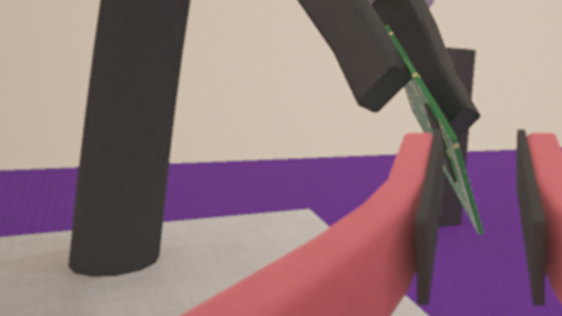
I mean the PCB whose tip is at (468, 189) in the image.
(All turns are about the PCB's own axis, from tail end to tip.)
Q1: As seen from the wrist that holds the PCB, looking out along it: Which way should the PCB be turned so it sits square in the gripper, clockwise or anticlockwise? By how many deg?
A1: 32° clockwise
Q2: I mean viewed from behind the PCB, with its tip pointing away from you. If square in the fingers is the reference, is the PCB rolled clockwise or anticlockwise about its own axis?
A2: Anticlockwise
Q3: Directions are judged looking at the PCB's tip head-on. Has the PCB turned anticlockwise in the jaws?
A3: No
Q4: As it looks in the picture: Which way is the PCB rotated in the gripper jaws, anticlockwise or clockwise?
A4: Clockwise
